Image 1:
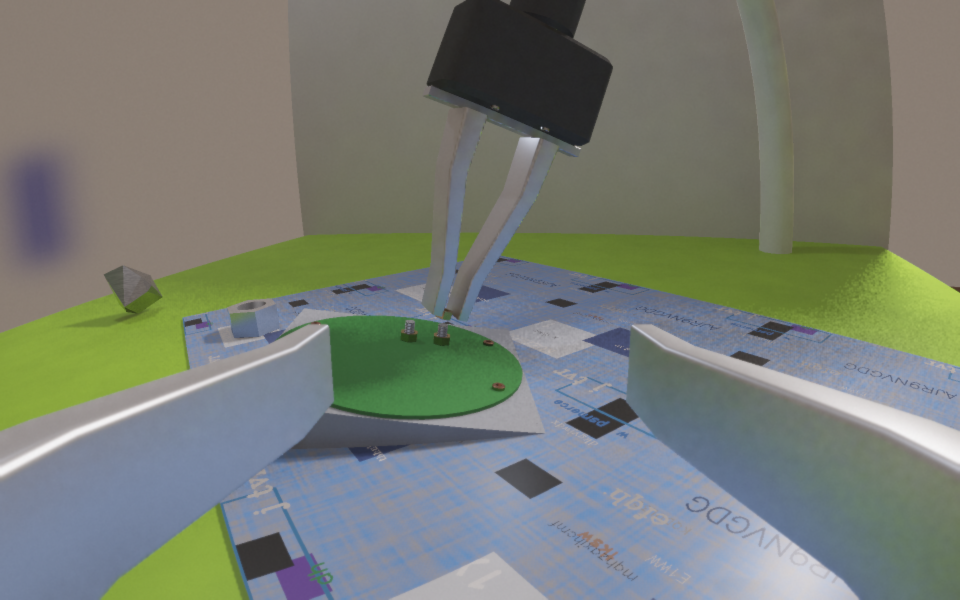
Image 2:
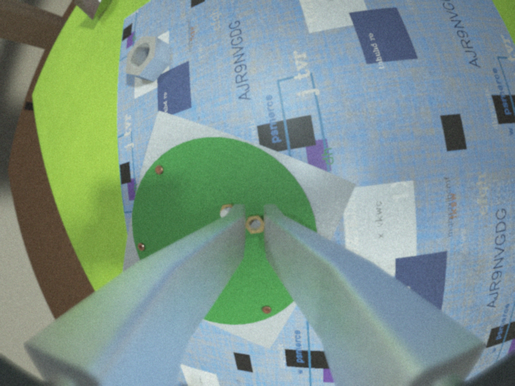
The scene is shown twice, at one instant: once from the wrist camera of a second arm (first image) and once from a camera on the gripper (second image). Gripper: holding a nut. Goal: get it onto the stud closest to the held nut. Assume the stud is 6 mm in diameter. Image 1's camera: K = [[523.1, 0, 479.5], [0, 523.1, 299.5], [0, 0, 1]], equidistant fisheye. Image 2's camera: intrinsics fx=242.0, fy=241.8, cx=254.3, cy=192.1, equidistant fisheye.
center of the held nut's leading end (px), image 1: (442, 317)
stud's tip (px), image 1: (443, 324)
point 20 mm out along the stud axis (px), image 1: (446, 292)
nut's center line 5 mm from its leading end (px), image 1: (444, 309)
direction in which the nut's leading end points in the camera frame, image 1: [-0.31, 0.94, 0.17]
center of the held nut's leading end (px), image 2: (254, 222)
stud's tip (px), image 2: (254, 227)
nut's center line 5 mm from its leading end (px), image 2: (254, 224)
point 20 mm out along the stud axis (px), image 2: (246, 238)
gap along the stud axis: 3 mm
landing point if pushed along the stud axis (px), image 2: (255, 221)
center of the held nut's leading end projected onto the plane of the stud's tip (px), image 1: (441, 322)
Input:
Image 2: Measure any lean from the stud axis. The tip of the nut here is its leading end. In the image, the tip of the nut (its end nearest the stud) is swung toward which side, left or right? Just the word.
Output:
left
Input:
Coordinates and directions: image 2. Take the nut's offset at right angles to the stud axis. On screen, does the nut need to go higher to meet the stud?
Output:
No
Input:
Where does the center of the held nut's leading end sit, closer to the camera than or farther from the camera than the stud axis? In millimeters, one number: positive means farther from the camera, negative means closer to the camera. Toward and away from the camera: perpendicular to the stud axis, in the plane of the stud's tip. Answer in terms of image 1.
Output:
4
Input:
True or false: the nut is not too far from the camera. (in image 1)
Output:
False
